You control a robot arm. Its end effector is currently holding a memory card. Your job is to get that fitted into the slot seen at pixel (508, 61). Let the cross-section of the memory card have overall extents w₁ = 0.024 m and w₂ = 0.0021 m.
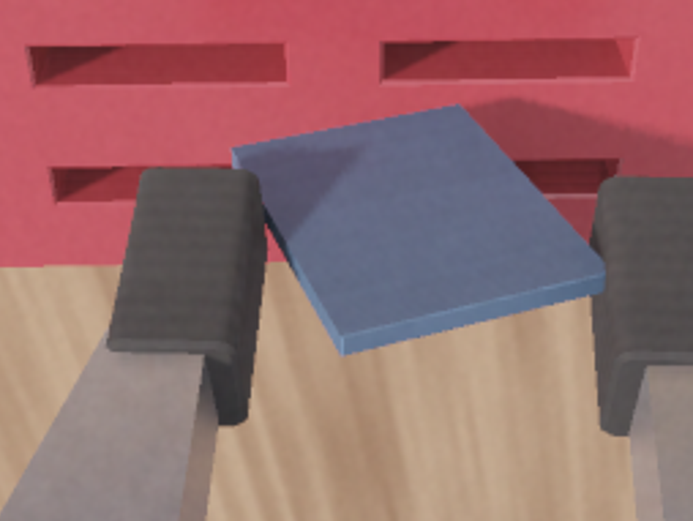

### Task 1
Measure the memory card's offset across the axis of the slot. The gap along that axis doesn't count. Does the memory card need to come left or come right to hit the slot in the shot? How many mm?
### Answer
Right, 17.2 mm
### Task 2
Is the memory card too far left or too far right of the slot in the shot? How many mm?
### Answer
Left, 17.2 mm
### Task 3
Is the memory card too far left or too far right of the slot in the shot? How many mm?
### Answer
Left, 17.2 mm
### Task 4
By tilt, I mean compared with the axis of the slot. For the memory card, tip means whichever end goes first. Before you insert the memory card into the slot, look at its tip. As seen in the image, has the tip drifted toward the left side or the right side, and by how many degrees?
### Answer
The left side, 19 degrees
